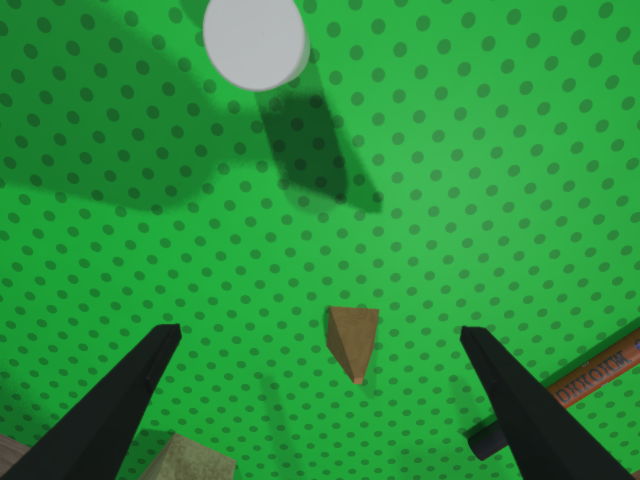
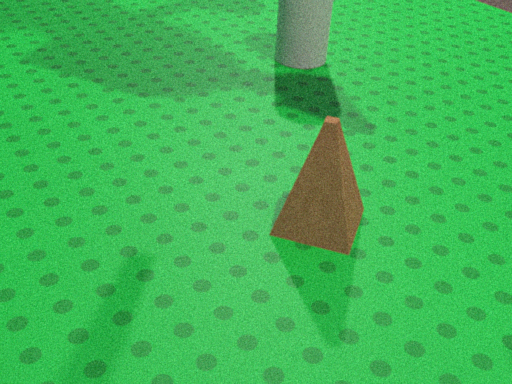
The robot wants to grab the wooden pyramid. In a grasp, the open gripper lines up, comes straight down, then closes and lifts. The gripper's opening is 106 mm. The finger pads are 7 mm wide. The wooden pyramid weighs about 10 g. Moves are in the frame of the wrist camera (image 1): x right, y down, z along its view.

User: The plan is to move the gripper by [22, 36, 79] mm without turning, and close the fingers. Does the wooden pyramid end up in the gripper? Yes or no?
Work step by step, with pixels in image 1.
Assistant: Open fingertips: [266, 360] and [447, 361]
Their height above the table: 25 mm
Way in: clear.
The fingers overlap it by 21 mm from their tips.
Width at the pads: 16 mm
Once gripped, the pads press on it about 15° from head-on.
Weight: about 10 g
Center of mass: [353, 341], 5 mm horizontally from the middle of where it's gripped
The pads can hold that.
Answer: Yes

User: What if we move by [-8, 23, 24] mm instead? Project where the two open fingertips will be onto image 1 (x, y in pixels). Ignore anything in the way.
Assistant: [182, 368] and [421, 370]

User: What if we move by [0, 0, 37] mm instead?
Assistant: [209, 311] and [431, 313]

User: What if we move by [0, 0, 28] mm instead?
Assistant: [203, 315] and [438, 317]

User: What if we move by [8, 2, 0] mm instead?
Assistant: [202, 336] and [481, 338]

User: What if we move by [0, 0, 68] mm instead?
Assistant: [225, 301] and [415, 303]

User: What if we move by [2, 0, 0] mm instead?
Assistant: [186, 330] and [465, 332]

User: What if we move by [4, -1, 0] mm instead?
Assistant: [191, 328] and [470, 330]

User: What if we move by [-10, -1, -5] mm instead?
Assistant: [148, 331] and [437, 334]
